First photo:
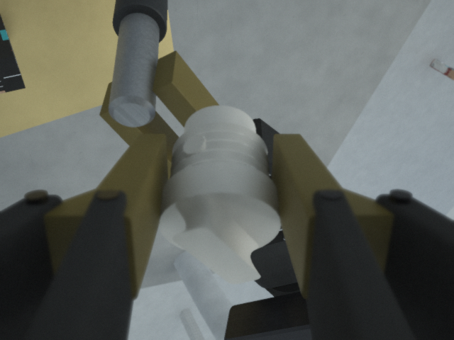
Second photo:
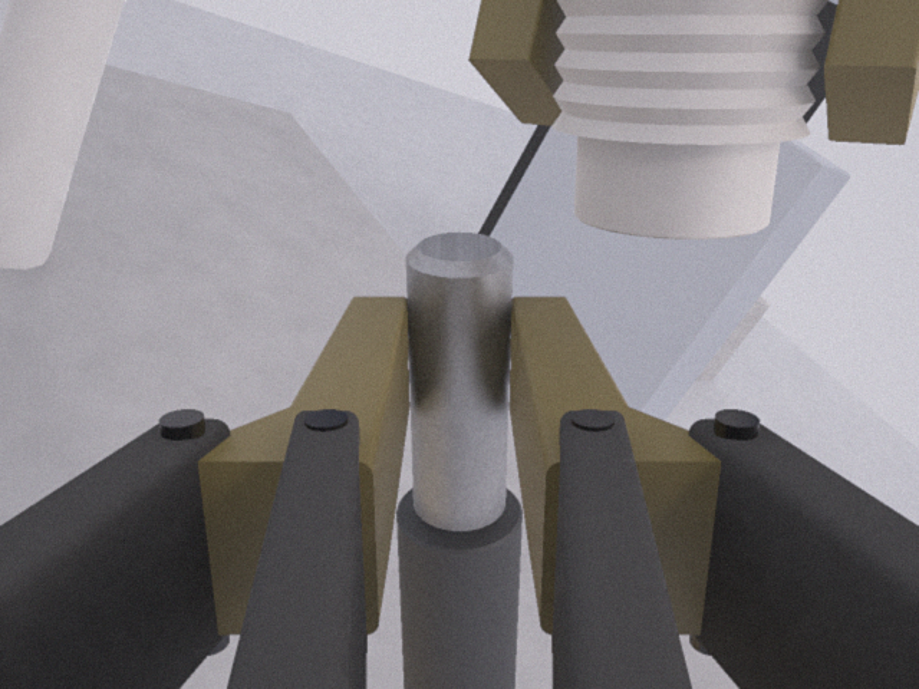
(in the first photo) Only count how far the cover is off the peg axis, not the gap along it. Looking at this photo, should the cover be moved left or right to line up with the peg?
It should be moved left.

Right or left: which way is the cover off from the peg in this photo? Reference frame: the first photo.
It's off to the right.

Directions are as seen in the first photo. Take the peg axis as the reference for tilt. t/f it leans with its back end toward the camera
true

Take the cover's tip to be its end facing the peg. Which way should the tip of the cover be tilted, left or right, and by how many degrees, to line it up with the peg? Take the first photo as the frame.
Left, 3 degrees

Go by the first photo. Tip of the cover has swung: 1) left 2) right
2

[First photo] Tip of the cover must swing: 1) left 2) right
1

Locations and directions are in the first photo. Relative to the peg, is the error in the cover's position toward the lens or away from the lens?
Toward the lens

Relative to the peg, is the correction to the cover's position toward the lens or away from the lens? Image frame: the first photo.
Away from the lens

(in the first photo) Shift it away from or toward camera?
Away
